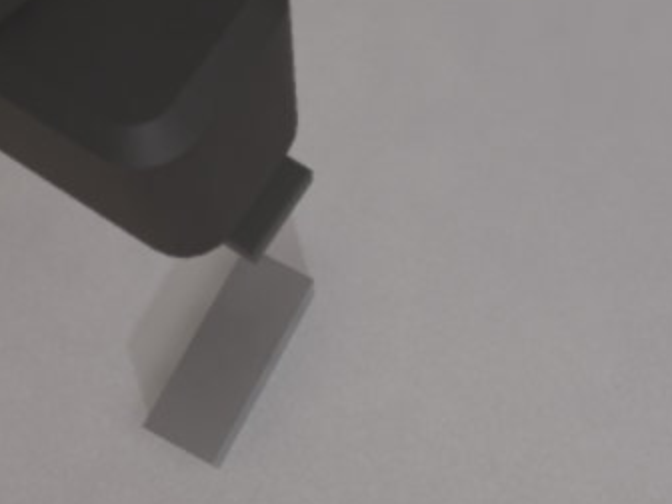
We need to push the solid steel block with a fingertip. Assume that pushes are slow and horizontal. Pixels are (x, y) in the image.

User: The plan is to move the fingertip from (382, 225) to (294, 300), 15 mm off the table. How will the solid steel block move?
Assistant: It slides along with almost no turn.
